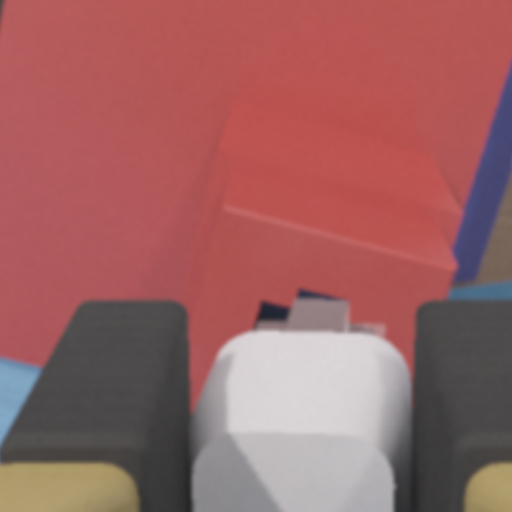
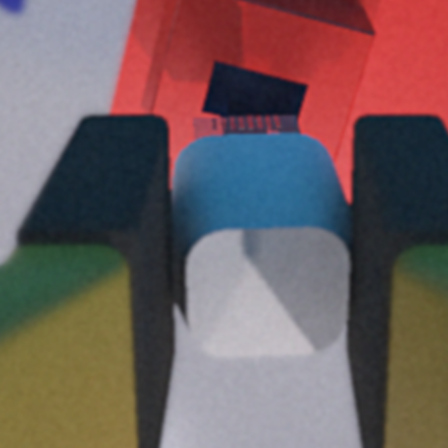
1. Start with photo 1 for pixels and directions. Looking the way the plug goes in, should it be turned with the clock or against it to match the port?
With it
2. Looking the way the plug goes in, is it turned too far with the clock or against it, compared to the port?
Against it
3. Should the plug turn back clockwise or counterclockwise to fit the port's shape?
clockwise
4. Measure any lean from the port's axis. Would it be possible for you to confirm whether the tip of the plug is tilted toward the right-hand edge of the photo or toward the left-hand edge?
It is tilted toward the right-hand edge.
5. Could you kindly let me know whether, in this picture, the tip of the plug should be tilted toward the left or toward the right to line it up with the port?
The tip should be tilted toward the left.
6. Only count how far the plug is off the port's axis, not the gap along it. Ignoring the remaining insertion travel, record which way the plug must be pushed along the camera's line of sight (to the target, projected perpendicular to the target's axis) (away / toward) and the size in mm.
Away, 2.4 mm
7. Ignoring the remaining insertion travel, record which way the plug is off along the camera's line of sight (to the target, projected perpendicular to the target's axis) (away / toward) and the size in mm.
Toward, 2.4 mm
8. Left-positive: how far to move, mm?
1.1 mm
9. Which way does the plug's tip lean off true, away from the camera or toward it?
Away
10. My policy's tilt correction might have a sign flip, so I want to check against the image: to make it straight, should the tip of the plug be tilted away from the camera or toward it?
The tip should be tilted toward the camera.
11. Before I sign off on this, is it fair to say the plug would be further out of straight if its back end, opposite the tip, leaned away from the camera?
No
